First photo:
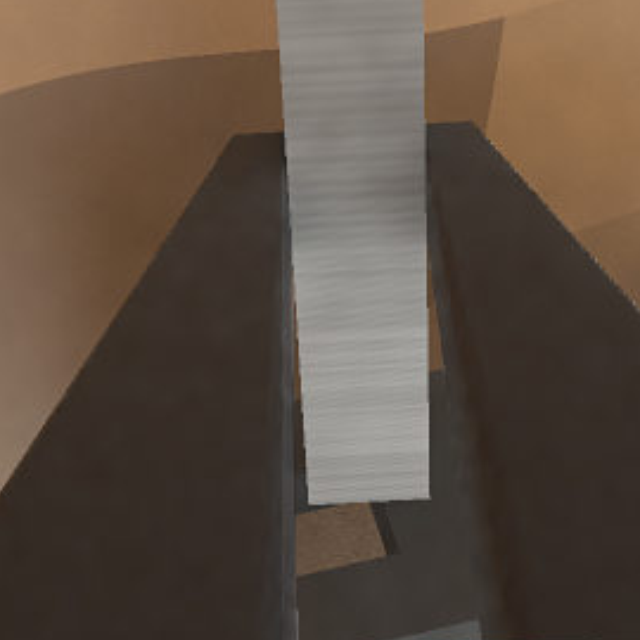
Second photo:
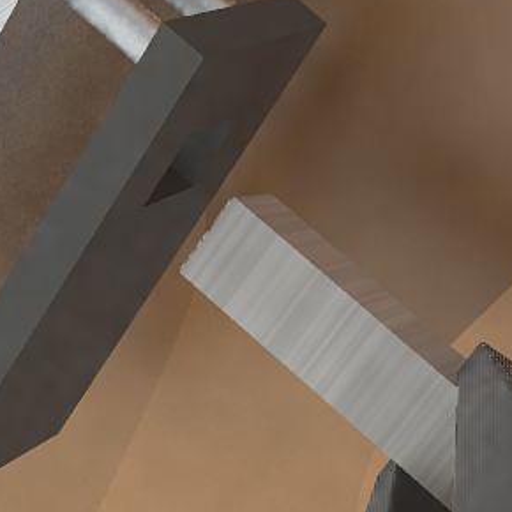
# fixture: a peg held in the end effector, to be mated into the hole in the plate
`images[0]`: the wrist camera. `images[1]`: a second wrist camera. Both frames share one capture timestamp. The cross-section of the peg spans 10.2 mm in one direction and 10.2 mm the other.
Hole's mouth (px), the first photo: [326, 517]
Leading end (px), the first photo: [366, 454]
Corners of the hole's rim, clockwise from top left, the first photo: [255, 483], [367, 458], [399, 552], [282, 579]
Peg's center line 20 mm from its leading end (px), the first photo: [360, 296]
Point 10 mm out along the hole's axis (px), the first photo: [324, 441]
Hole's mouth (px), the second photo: [191, 161]
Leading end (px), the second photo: [224, 230]
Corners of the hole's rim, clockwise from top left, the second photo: [189, 134], [239, 116], [193, 186], [142, 207]
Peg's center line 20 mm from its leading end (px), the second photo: [362, 349]
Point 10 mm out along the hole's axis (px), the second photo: [259, 221]
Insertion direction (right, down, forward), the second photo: [-0.75, -0.63, 0.18]
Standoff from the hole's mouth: 7 mm
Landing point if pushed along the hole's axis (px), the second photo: [174, 186]
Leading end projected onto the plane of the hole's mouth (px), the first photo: [366, 510]

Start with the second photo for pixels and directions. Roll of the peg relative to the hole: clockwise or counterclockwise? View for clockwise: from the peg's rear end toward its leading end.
Clockwise

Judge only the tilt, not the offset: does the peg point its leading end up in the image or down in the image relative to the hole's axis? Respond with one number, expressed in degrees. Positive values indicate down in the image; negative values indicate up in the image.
+1

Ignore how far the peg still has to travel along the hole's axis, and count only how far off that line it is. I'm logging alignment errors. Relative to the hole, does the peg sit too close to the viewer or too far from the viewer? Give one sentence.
It sits too far from the viewer.

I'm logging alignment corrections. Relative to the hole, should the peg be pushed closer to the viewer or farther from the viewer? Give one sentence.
It should be pushed closer to the viewer.

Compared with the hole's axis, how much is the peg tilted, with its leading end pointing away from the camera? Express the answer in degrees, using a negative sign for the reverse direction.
+2

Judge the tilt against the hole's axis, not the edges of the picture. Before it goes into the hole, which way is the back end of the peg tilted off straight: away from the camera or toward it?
The back end is tilted 2° toward the camera.
